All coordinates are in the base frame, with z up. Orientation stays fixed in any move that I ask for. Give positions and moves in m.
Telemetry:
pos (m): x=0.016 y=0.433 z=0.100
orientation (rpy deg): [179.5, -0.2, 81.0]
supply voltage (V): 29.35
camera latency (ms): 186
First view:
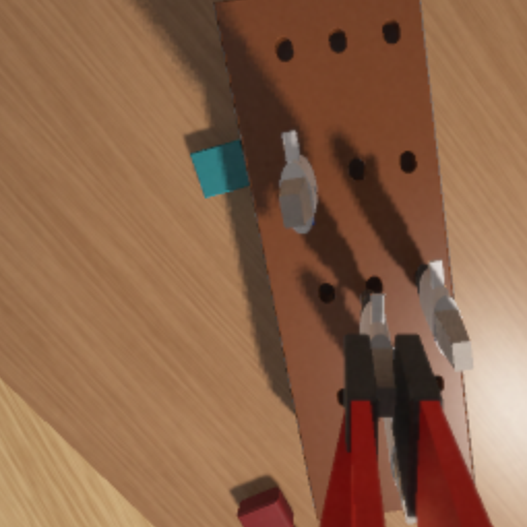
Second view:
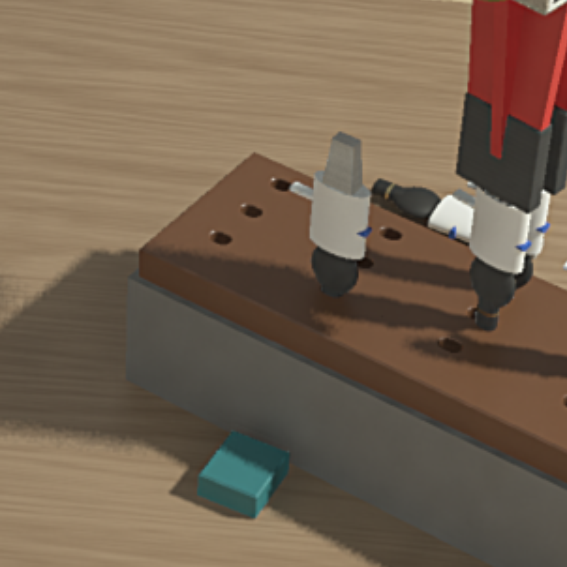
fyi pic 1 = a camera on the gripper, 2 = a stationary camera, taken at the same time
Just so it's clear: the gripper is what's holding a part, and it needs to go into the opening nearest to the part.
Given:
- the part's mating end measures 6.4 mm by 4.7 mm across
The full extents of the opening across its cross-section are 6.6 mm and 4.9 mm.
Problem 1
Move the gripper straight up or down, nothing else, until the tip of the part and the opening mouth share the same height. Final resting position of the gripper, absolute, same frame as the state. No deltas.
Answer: x=0.016 y=0.433 z=0.100

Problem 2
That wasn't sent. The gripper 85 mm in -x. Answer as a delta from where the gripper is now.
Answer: x=-0.085 y=0.000 z=0.000

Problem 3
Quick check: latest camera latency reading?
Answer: 186 ms
